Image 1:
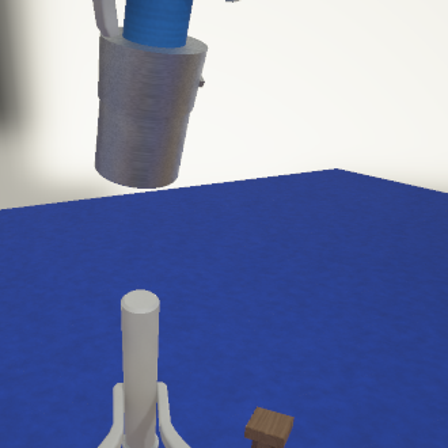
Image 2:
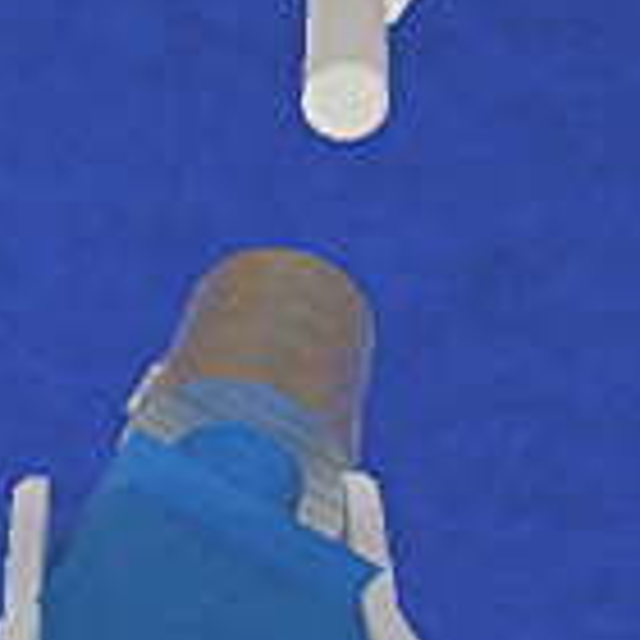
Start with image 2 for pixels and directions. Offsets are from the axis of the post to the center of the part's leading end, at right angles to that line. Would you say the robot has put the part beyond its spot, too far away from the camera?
Yes
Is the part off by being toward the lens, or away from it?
Away from the lens, 13.6 mm.
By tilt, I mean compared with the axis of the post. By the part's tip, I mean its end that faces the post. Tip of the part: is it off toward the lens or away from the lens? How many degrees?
Away from the lens, 4.0°
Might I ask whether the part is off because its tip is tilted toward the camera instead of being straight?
No
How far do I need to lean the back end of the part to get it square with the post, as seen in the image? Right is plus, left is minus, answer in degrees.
6.8°
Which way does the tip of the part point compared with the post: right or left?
Right
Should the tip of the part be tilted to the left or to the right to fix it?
The tip should be tilted to the left.
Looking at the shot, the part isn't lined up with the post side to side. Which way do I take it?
Right
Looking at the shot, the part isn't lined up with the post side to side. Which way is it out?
Left
